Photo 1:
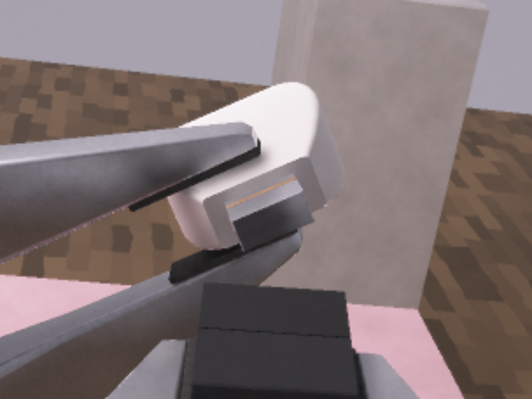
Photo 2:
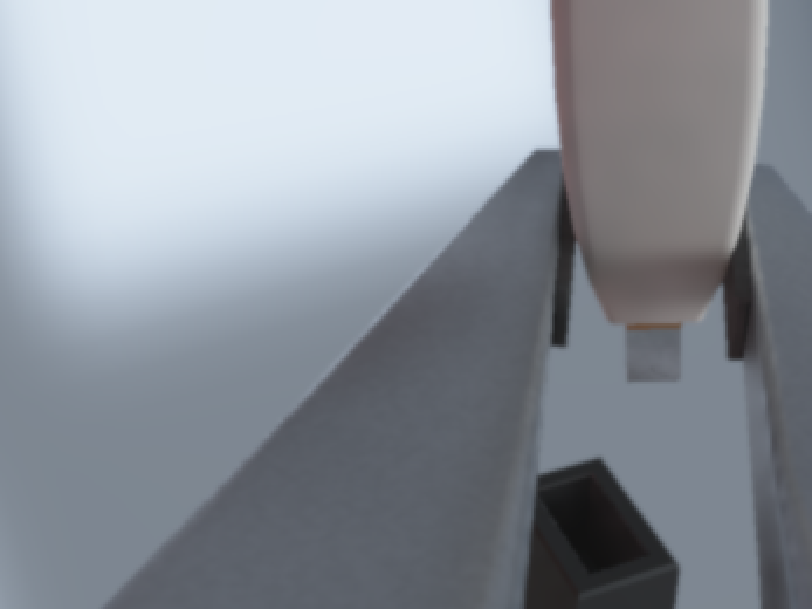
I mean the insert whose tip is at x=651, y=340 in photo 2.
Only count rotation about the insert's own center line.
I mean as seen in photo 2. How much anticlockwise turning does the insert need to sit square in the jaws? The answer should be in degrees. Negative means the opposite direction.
-3
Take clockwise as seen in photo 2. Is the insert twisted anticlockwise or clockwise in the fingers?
Anticlockwise
